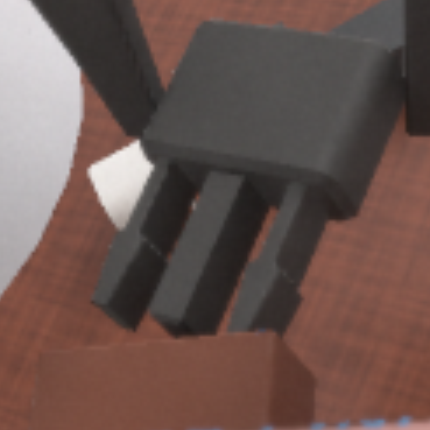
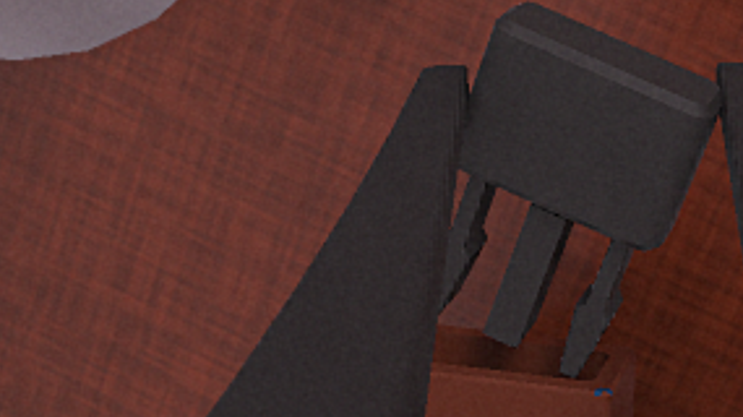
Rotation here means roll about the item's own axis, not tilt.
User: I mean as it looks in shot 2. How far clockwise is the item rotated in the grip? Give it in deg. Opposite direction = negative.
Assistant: 17

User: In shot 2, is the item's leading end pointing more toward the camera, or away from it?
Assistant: away
